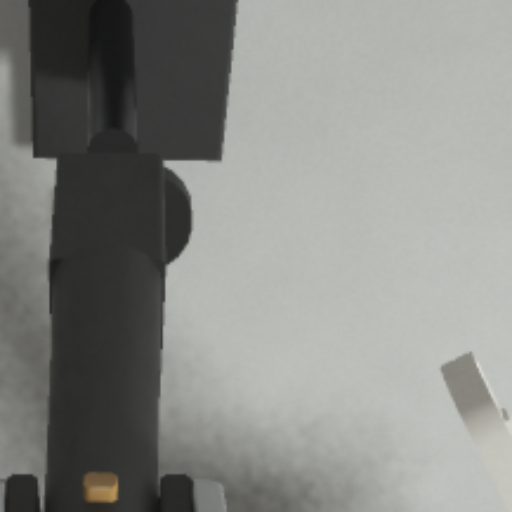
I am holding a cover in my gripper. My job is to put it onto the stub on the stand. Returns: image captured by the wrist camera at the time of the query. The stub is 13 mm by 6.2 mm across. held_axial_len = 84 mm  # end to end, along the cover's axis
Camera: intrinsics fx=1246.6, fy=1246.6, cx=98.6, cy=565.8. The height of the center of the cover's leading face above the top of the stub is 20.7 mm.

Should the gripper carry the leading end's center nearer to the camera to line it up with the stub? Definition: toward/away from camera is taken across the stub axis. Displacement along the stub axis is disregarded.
no

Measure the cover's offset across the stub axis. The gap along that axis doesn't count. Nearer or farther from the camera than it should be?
nearer

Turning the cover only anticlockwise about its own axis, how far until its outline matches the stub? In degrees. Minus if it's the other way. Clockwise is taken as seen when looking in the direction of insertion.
-1
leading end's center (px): [109, 226]
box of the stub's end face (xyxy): [86, 129, 138, 223]
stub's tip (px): [111, 177]
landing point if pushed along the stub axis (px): [108, 124]
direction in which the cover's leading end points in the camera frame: [0.02, -0.76, 0.65]
